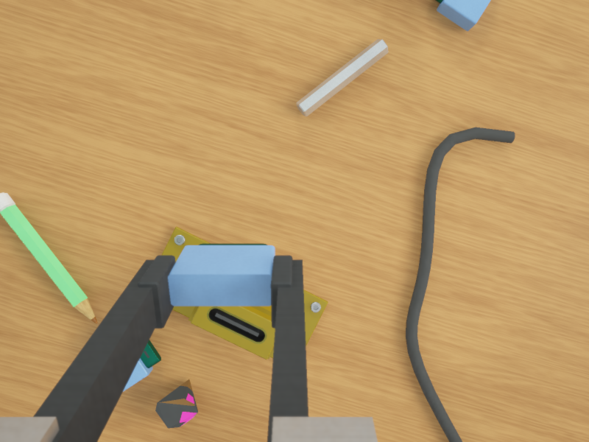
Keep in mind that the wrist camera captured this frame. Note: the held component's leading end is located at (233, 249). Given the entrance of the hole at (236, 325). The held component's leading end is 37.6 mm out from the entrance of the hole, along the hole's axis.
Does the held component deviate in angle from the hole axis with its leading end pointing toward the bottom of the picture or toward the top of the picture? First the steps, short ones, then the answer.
Leading end at (233, 249)
20 mm back along its center line: (225, 275)
If it were straight, that would be at (227, 255)
The difference has a component of 20.0 px toward the bottom of the picture
At about 3.05 px/mm, that's 20.0 / 3.05 = 6.6 mm
Its tail end leans asin(6.6 / 20) = 19° that way, so its leading end points toward the top of the picture
So: Up

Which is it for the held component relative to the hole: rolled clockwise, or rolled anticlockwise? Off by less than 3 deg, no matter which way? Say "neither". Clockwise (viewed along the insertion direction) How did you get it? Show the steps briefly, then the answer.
Across its leading end, its midline runs from (197, 249) to (269, 249)
Matched to the hole, that would run from (200, 234) to (265, 264)
So it's rolled about 27° anticlockwise
So: Anticlockwise

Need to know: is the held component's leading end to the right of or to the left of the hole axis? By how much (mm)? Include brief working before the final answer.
Leading end at (233, 249), hole at (236, 325)
Gap along the axis ≈ 37.6 mm
Pushed straight in, it lands at (241, 241)
Its miss has a component of 4.3 px to the right
Scale that way ≈ 2.19 px/mm
Offset = 4.3 / 2.19 = 2.0 mm
So: Right, 2.0 mm

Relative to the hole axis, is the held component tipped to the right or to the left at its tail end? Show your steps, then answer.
Leading end at (233, 249)
20 mm back along its center line: (225, 275)
If it were straight, that would be at (227, 255)
The difference has a component of 2.7 px to the left
At about 3.07 px/mm, that's 2.7 / 3.07 = 0.9 mm
Its tail end leans asin(0.9 / 20) = 3° that way, so its leading end points to the right
So: Left

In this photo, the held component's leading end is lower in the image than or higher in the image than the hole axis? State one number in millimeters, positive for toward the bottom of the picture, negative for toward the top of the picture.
-38.3

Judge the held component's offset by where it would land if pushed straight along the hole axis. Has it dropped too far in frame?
No

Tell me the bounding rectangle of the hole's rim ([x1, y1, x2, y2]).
[206, 306, 266, 344]

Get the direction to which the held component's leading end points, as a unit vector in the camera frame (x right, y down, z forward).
[0.00, -0.36, 0.93]

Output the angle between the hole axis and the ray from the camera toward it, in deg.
16 deg
